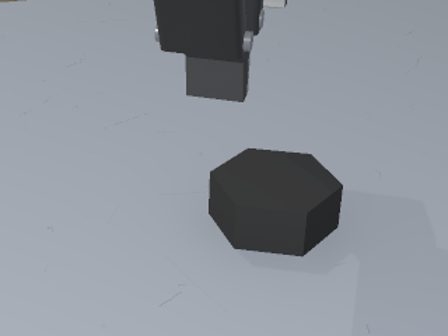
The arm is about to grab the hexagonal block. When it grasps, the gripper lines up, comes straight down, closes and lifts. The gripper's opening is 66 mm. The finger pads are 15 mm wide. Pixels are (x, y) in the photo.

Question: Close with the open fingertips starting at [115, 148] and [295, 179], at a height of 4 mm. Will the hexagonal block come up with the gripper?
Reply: No
